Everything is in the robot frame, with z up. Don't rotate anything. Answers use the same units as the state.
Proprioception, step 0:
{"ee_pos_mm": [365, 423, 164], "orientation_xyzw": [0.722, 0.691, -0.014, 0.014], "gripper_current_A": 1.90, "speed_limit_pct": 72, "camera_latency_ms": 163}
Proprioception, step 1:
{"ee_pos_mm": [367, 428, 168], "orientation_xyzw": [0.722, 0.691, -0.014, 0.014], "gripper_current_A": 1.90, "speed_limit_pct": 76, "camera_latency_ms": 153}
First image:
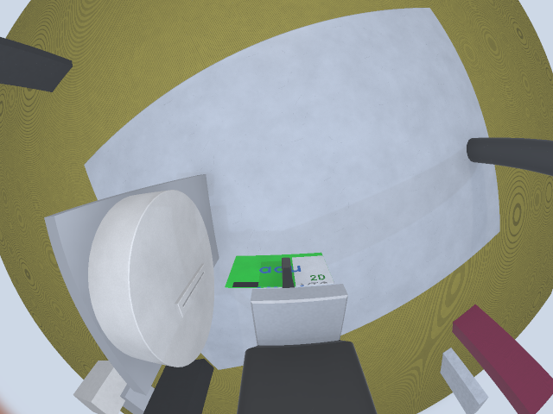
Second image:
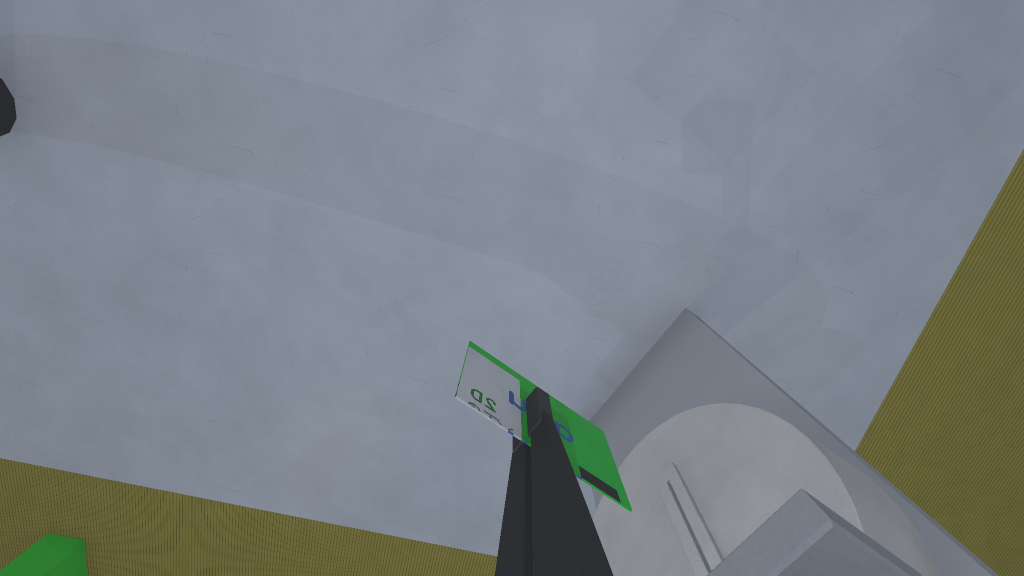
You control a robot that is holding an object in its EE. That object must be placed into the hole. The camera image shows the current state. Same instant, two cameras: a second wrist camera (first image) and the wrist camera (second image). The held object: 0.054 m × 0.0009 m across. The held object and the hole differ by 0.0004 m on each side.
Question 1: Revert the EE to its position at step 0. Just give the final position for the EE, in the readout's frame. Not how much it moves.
[365, 423, 164]
